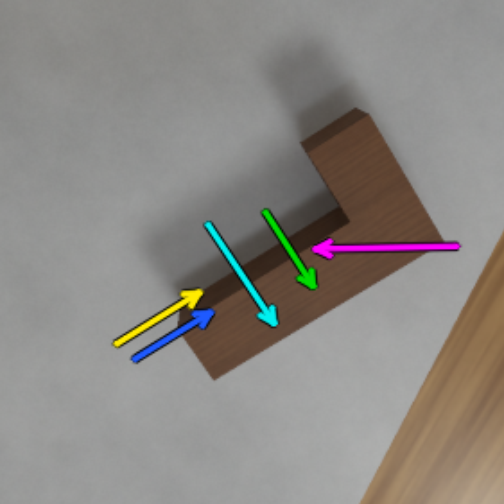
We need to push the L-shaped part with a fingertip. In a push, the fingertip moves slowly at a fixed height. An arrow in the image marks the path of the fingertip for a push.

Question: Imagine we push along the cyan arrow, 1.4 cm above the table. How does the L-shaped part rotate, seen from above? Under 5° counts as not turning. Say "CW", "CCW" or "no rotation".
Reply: CCW
